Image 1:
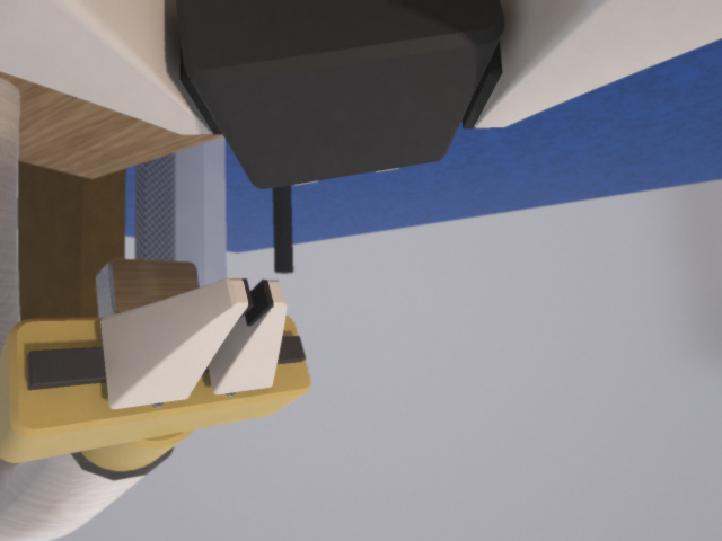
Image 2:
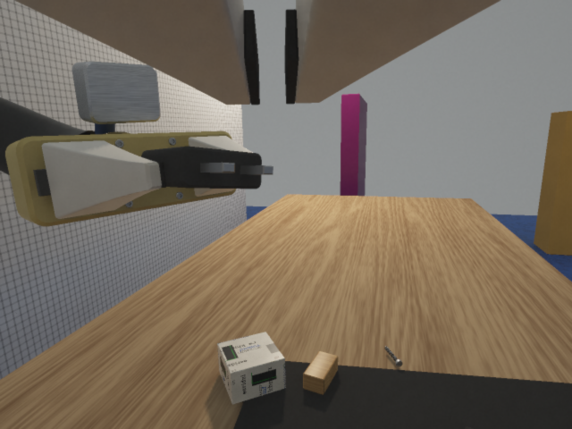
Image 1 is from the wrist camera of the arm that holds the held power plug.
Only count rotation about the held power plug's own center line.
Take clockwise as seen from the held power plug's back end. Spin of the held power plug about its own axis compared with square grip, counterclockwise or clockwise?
Counterclockwise
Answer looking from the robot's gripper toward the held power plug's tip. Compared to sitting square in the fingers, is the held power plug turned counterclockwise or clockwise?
Counterclockwise
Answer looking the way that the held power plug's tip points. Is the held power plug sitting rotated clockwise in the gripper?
No
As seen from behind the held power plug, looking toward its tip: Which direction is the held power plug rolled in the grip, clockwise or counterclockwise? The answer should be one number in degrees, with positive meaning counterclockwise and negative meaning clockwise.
8
